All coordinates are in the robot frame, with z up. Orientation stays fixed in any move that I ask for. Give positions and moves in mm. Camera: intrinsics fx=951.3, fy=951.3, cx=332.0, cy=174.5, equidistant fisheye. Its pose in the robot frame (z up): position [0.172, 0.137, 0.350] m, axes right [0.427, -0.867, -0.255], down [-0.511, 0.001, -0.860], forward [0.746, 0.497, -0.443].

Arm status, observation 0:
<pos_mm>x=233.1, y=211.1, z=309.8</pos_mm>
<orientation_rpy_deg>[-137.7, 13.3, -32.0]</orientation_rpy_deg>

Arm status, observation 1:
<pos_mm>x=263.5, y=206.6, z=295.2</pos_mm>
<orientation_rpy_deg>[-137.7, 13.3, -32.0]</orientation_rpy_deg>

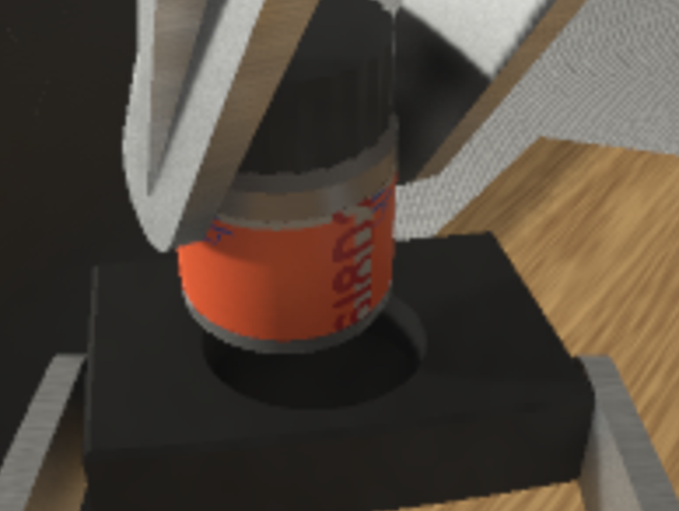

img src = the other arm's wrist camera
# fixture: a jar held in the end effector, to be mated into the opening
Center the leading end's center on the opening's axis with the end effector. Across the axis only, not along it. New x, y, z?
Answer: x=261.3, y=201.3, z=294.2

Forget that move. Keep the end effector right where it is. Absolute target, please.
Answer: x=263.5, y=206.6, z=295.2

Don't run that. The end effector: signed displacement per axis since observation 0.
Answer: x=30.4, y=-4.5, z=-14.6
